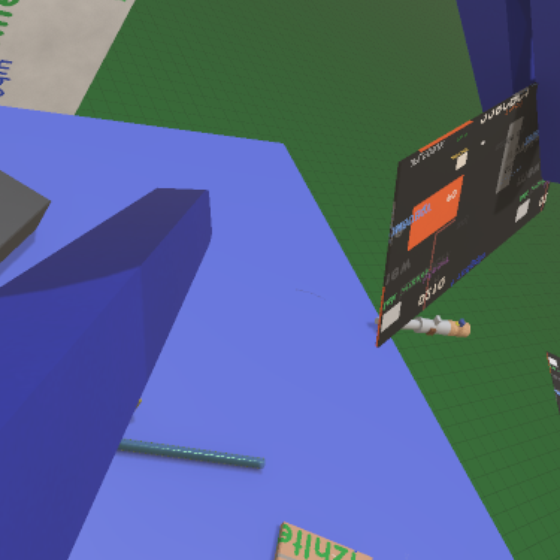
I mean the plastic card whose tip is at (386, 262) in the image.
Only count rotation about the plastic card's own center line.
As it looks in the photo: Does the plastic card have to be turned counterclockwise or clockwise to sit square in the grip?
counterclockwise
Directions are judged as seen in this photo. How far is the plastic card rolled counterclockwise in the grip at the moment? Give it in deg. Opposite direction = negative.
-14.4
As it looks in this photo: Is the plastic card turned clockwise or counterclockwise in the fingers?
clockwise
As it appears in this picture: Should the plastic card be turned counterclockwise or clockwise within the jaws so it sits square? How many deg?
counterclockwise, 14.4 degrees
